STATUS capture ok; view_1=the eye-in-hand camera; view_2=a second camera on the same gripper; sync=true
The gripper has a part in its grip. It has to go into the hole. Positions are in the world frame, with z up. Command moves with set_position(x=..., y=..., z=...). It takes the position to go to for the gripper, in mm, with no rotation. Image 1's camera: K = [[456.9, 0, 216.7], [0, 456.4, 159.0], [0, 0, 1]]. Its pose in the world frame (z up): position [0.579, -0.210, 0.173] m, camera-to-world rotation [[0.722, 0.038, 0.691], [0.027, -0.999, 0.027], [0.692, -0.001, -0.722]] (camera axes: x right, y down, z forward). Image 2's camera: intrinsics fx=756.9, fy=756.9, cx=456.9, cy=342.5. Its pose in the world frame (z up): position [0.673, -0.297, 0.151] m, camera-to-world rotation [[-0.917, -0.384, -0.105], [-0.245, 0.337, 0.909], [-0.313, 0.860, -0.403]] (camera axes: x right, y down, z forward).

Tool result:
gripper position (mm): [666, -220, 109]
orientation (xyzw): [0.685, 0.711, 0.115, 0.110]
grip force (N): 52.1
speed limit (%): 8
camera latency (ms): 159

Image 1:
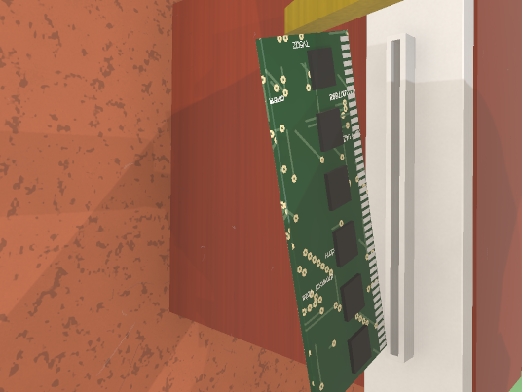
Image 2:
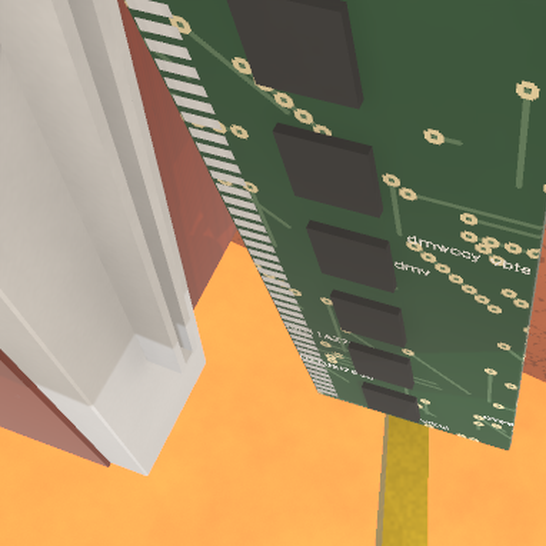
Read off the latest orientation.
[0.685, 0.711, 0.115, 0.110]
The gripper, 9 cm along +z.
set_position(x=666, y=-220, z=199)
